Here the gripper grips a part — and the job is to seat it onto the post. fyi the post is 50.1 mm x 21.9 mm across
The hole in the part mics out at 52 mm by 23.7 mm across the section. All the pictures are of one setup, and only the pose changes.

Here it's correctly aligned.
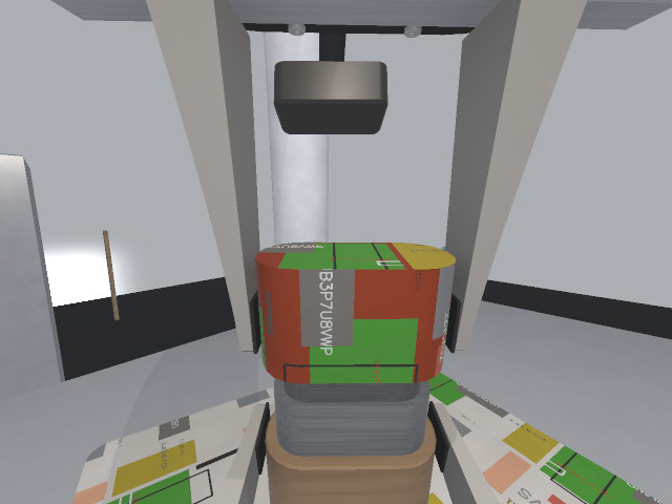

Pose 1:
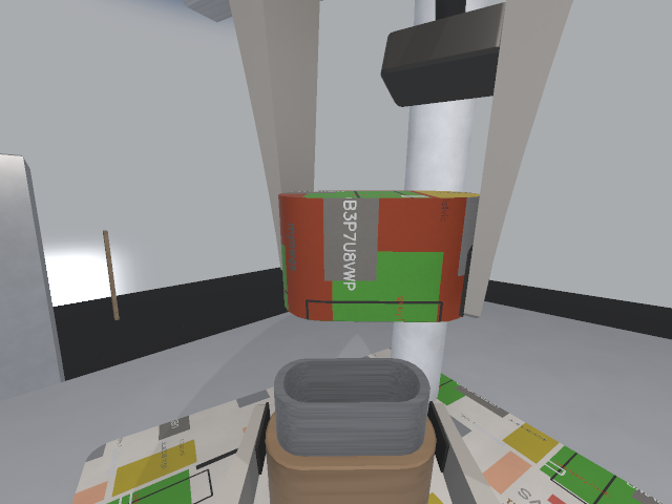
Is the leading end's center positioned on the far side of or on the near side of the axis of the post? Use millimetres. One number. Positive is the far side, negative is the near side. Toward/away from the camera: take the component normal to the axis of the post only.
5

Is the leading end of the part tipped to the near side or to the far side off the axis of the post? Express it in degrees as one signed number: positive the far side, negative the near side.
0

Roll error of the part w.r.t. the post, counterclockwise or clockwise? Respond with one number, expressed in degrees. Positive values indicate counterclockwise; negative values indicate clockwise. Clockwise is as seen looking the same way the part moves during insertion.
-2
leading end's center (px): (373, 300)
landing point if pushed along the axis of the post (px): (370, 371)
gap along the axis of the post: 27 mm

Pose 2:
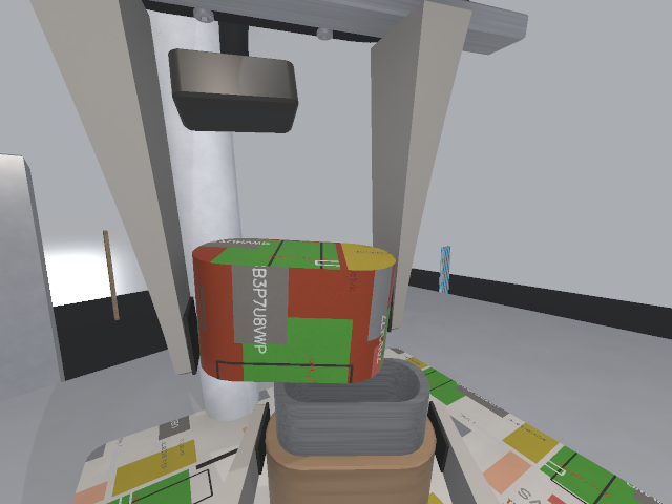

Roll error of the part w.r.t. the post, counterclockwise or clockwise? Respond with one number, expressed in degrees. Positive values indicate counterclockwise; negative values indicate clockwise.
2
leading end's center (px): (294, 352)
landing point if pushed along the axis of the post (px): (295, 380)
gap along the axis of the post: 10 mm

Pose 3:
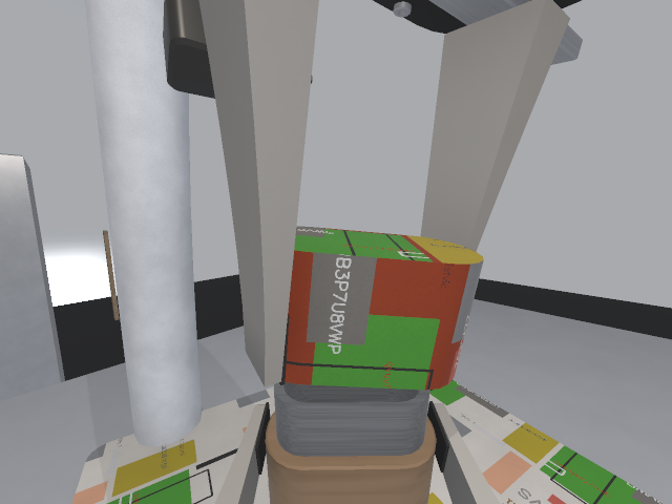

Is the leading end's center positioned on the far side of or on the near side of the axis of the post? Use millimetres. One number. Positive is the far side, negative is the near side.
-7

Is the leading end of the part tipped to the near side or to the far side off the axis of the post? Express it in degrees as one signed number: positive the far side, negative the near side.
0

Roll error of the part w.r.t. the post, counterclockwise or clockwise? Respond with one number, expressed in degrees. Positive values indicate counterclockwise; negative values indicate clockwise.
2
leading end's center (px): (355, 353)
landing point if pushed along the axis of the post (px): (354, 396)
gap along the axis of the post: 15 mm

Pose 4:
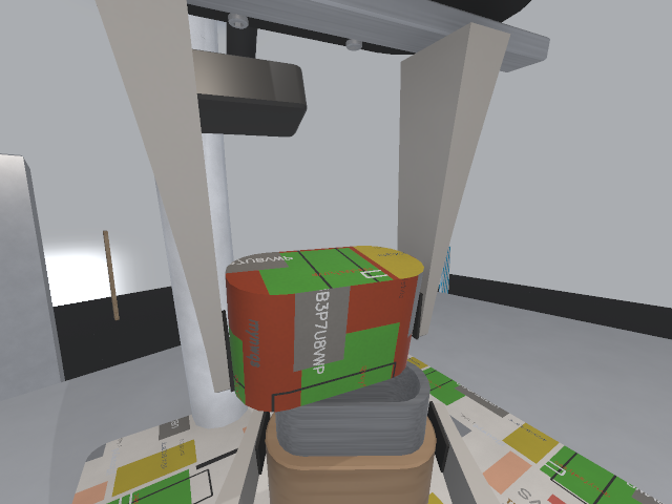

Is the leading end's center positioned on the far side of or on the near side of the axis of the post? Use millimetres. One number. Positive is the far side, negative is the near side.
-1

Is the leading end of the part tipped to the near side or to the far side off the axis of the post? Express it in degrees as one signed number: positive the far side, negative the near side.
3

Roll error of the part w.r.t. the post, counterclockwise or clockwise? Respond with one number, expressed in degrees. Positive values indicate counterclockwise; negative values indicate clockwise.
23
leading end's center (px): (325, 361)
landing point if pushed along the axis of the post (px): (325, 381)
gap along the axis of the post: 8 mm

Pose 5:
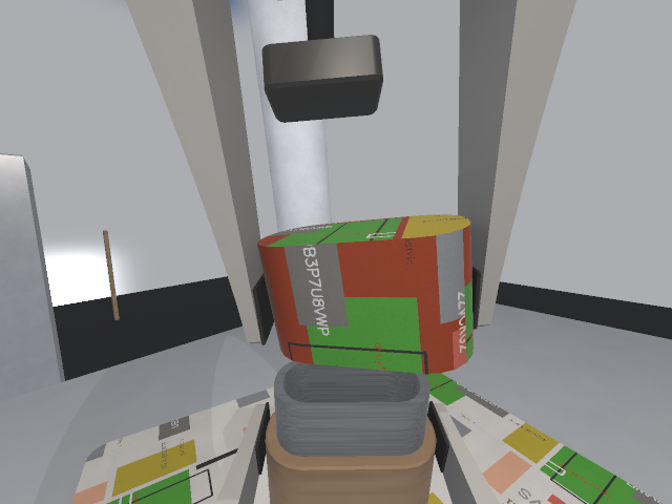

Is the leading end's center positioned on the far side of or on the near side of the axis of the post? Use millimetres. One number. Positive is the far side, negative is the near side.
-4

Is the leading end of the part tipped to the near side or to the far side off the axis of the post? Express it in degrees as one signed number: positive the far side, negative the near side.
0

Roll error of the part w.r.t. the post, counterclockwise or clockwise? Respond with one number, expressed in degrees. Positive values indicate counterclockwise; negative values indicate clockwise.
-19
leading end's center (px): (369, 338)
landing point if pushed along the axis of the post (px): (367, 389)
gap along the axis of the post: 18 mm

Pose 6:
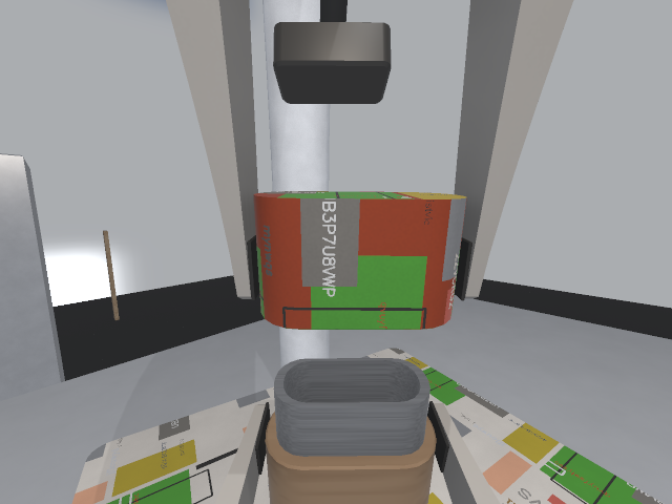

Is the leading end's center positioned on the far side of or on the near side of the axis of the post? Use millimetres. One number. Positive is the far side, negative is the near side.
0

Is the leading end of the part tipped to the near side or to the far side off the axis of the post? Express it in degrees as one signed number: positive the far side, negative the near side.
0

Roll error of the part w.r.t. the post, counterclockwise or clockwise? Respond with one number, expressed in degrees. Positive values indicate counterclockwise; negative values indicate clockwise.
0
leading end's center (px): (355, 306)
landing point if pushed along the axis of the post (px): (353, 380)
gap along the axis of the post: 26 mm

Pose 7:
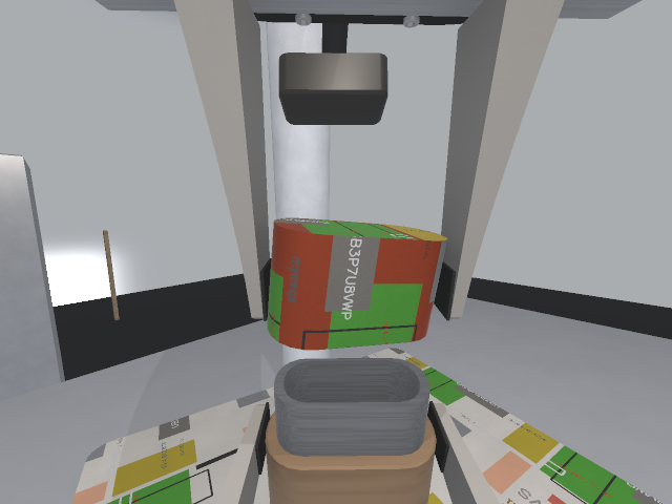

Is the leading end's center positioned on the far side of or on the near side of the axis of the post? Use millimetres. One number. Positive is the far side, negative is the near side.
8

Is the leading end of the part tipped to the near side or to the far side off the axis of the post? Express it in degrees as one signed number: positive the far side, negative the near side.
-2

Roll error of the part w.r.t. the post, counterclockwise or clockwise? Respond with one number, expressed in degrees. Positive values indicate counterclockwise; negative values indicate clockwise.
17
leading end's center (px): (350, 323)
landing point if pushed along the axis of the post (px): (349, 362)
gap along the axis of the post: 15 mm
